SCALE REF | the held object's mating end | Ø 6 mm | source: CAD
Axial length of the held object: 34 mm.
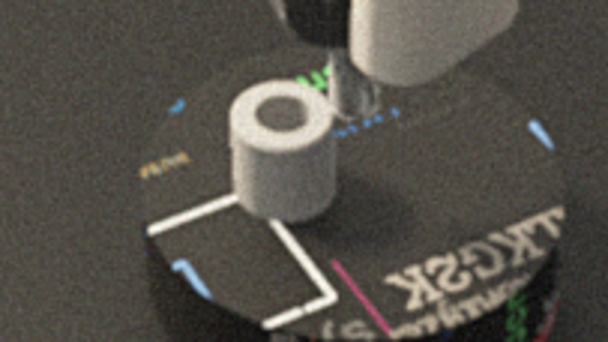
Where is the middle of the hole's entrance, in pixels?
[282, 113]

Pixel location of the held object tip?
[353, 104]

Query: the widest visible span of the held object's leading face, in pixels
49 px

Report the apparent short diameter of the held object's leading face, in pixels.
34 px

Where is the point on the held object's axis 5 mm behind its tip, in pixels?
[354, 73]

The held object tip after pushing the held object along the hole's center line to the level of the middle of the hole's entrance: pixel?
[353, 124]

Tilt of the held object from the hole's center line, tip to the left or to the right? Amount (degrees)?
left, 2°

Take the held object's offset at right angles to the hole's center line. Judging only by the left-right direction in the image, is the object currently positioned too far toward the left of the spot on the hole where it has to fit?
No

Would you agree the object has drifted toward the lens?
Yes

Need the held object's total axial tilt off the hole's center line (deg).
4°
